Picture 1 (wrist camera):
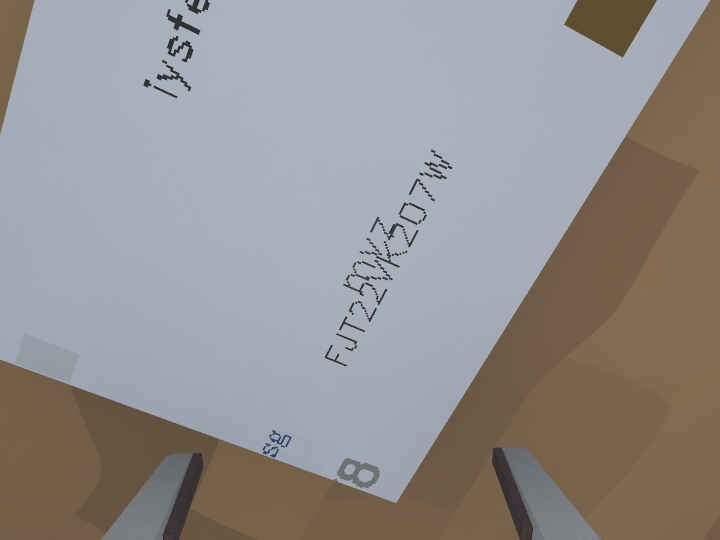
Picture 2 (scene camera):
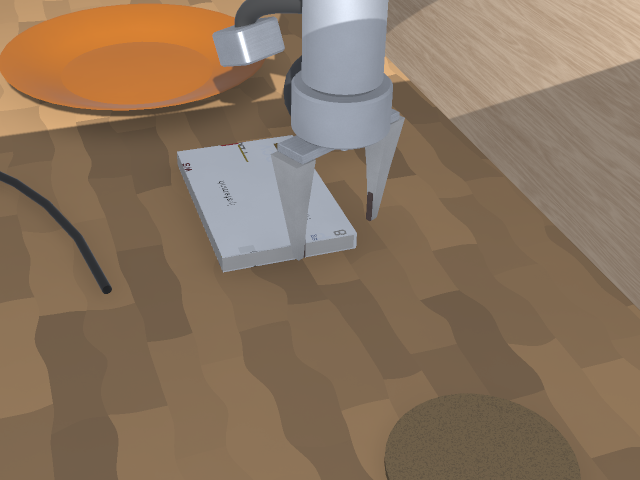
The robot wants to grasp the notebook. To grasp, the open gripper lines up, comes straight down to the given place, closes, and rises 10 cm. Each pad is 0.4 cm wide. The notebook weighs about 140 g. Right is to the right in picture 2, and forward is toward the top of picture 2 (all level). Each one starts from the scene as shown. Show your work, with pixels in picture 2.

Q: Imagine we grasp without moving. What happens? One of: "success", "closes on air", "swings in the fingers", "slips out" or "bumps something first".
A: Open fingertips: [303, 255] and [367, 220]
Their height above the table: 0.9 cm
Way in: clear.
The fingers overlap it by 0.4 cm from their tips.
They meet a corner or a slope.
That's too steep for friction to hold.
Answer: slips out

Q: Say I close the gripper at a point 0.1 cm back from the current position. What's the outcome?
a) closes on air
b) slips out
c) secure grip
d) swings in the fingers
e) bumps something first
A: Open fingertips: [303, 257] and [367, 222]
Their height above the table: 0.8 cm
Way in: clear.
The fingers overlap it by 0.4 cm from their tips.
They meet a corner or a slope.
That's too steep for friction to hold.
Answer: b

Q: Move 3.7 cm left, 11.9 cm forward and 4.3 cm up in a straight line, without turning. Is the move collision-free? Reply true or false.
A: Path of the gripper's tip: [336, 237] to [287, 101]
Height above the table: 0.9 cm to 5.1 cm
After 0.9 cm, a finger hits the notebook at [297, 243].
Answer: false

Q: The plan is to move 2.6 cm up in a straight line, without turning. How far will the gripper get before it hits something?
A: Path of the gripper's tip: [336, 237] to [337, 205]
Height above the table: 0.9 cm to 3.4 cm
Nothing is in the way.
Answer: All the way
